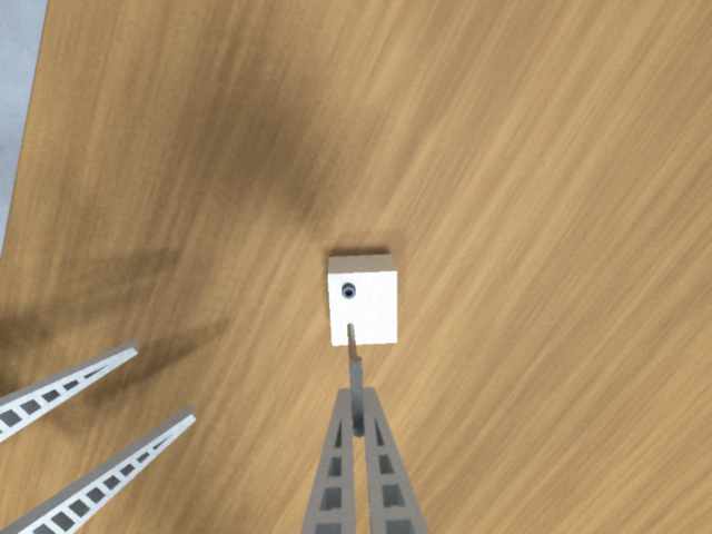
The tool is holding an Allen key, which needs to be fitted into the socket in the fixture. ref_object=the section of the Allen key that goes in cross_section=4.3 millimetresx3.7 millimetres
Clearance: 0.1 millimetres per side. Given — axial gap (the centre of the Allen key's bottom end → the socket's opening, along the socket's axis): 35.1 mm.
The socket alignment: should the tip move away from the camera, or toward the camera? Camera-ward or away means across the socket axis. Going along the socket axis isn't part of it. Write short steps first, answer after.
Tip at (350, 326), socket at (348, 293)
Gap along the axis ≈ 35.1 mm
Pushed straight in, it lands at (349, 294)
Its miss has a component of 1.7 px away from the camera
Scale that way ≈ 1.55 px/mm
Offset = 1.7 / 1.55 = 1.1 mm
Answer: toward

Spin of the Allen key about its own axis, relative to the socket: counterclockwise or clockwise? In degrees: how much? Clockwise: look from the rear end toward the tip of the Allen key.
Unclear from this view: probably between 31 degrees clockwise and 8 degrees counterclockwise. I'd look again from closer, or from another side.

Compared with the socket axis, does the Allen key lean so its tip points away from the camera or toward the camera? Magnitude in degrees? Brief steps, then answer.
Tip at (350, 326)
50 mm back along its center line: (355, 383)
If it were straight, that would be at (353, 391)
The difference has a component of 7.2 px toward the camera
At about 2.06 px/mm, that's 7.2 / 2.06 = 3.5 mm
Its rear end leans asin(3.5 / 50) = 4° that way, so its tip points away from the camera
Answer: away, 4 degrees

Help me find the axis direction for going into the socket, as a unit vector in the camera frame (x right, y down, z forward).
[-0.03, -0.39, 0.92]

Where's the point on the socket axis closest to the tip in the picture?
(350, 324)
